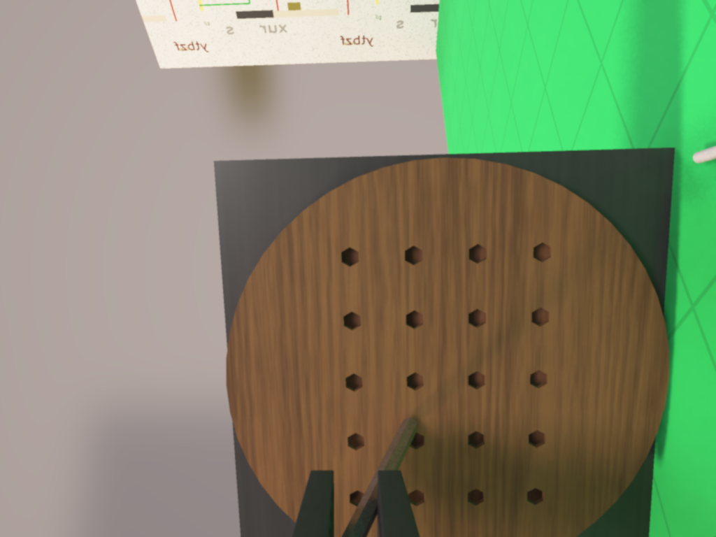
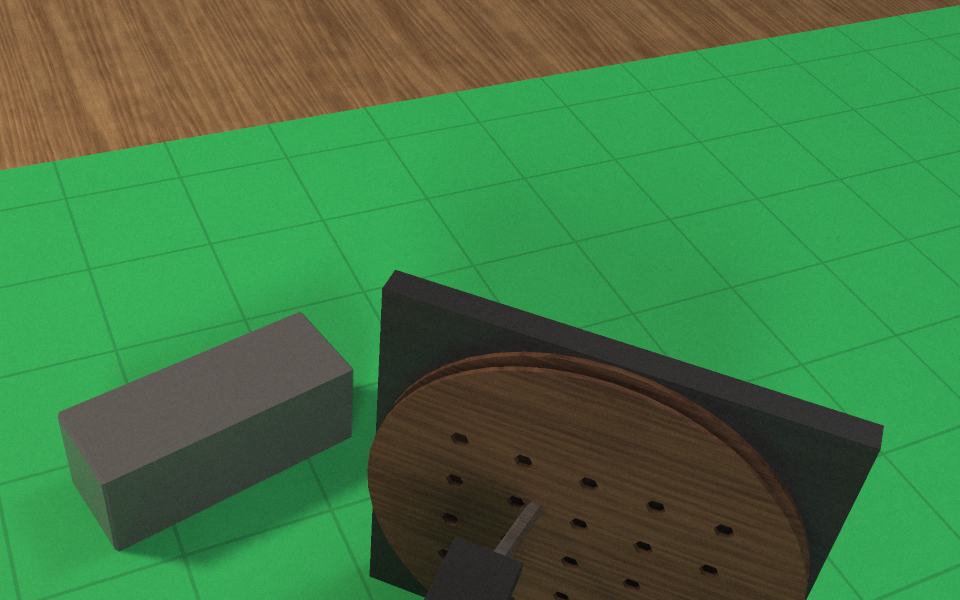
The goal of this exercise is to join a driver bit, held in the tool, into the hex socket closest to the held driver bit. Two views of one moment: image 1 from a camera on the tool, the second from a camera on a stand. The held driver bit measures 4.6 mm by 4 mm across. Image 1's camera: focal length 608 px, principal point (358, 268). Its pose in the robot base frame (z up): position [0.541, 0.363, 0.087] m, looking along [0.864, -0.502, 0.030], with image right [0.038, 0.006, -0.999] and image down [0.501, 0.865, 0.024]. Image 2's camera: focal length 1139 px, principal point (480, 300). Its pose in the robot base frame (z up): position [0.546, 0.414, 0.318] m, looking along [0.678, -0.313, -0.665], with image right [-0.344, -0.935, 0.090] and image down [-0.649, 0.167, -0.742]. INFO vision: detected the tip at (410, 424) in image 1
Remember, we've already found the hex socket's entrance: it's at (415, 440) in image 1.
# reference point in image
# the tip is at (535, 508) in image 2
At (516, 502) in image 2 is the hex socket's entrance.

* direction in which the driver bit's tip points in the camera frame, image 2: [0.38, -0.32, 0.87]
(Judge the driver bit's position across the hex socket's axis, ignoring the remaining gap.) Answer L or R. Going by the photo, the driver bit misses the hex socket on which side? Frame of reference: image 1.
L
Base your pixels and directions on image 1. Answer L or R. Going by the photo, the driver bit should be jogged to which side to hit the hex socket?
R
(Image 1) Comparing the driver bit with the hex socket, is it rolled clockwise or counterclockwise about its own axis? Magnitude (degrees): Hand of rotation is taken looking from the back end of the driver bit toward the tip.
clockwise, 2 deg
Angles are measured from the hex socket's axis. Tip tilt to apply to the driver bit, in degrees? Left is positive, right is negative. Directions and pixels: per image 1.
+18°
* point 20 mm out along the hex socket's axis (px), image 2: (490, 560)
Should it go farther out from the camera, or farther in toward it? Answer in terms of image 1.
Farther out from the camera, 6 mm.
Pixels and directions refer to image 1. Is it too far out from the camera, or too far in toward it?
Too far in toward the camera, 6 mm.
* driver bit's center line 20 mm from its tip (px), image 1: (390, 463)
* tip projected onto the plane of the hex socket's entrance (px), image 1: (410, 422)
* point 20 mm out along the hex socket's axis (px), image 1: (421, 478)
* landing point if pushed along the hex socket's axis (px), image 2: (535, 506)
